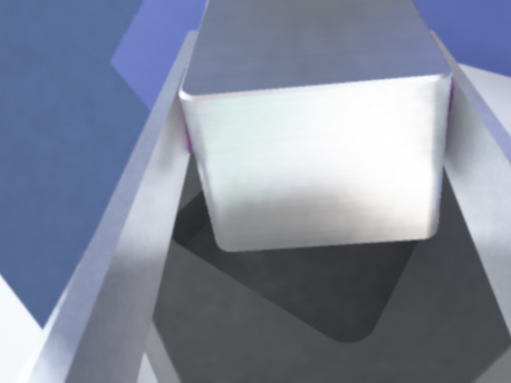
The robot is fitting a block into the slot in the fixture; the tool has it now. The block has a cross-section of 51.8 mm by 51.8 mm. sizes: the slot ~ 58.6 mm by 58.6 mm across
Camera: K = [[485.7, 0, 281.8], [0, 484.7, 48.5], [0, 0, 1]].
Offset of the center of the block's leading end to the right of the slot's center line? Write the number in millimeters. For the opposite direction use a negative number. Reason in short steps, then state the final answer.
Leading end at (319, 166), slot at (309, 206)
Gap along the axis ≈ 11.5 mm
Pushed straight in, it lands at (318, 197)
Its miss has a component of 8.1 px right
Scale that way ≈ 3.56 px/mm
Offset = 8.1 / 3.56 = 2.3 mm
=> 2.3

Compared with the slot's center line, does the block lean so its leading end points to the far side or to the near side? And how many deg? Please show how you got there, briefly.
Leading end at (319, 166)
30 mm back along its center line: (311, 75)
If it were straight, that would be at (323, 73)
The difference has a component of 2.5 px to the near side
At about 2.12 px/mm, that's 2.5 / 2.12 = 1.2 mm
Its rear end leans asin(1.2 / 30) = 2° that way, so its leading end points to the far side
=> 2° to the far side

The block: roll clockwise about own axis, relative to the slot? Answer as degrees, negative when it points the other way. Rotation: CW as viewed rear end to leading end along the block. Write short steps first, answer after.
Across its leading end, its midline runs from (228, 173) to (412, 159)
Matched to the slot, that would run from (246, 139) to (408, 199)
So it's rolled about 33° counterclockwise
=> -33

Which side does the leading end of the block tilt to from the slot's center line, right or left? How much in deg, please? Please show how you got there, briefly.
Leading end at (319, 166)
30 mm back along its center line: (311, 75)
If it were straight, that would be at (323, 73)
The difference has a component of 12.0 px left
At about 4.11 px/mm, that's 12.0 / 4.11 = 2.9 mm
Its rear end leans asin(2.9 / 30) = 6° that way, so its leading end points right
=> 6° right

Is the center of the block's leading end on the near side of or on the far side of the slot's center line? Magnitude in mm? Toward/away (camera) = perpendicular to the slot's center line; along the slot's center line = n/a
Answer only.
3.8 mm to the far side
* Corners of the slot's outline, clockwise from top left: (157, 231), (280, 119), (446, 185), (360, 357)
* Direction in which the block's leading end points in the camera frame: [0.10, 0.86, 0.50]
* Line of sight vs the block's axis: 46°
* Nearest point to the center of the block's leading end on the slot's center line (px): (310, 175)
